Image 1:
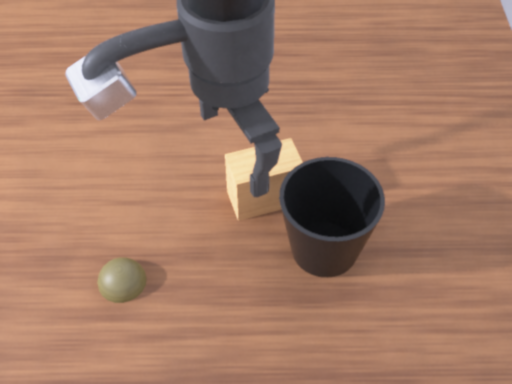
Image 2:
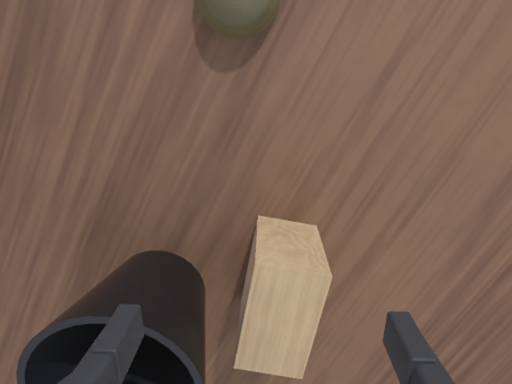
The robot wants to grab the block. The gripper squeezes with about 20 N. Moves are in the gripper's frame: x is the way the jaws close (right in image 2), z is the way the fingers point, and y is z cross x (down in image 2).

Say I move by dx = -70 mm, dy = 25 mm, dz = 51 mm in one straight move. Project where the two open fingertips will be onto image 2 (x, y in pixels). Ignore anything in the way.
(43, 288) and (204, 292)

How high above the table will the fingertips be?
40 mm

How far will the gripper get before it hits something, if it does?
About 28 mm
